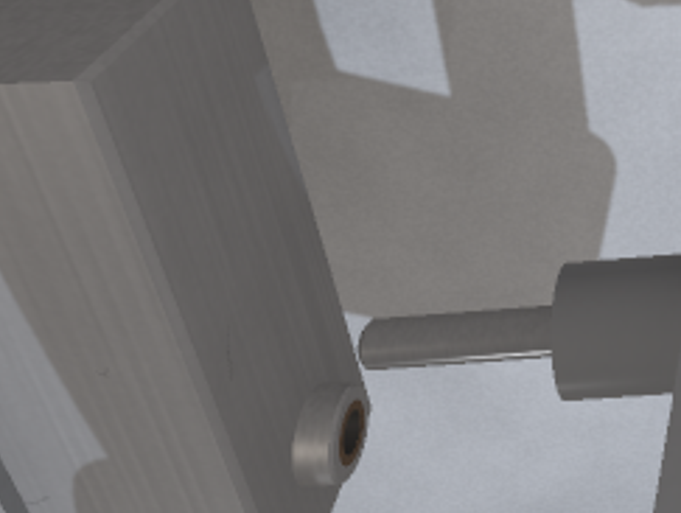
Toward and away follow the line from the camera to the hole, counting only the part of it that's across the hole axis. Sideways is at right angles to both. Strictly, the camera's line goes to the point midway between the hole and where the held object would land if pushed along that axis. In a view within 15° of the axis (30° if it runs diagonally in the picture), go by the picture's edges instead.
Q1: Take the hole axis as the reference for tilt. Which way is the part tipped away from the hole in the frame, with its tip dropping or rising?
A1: dropping
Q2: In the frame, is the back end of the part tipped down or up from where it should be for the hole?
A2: up
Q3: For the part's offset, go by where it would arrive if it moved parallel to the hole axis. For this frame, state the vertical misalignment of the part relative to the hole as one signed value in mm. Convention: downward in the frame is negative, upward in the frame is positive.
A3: +7.3 mm
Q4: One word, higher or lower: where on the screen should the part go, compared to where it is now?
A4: lower
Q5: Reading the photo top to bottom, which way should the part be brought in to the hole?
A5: Toward the bottom
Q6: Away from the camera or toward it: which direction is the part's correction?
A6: Away from the camera.
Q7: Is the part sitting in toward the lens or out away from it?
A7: in
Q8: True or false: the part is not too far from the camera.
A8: True
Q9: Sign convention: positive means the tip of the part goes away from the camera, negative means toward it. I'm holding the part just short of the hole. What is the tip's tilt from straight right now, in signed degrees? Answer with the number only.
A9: 2
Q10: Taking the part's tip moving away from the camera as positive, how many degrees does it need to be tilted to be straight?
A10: -2°
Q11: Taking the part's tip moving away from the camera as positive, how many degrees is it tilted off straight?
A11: 2°
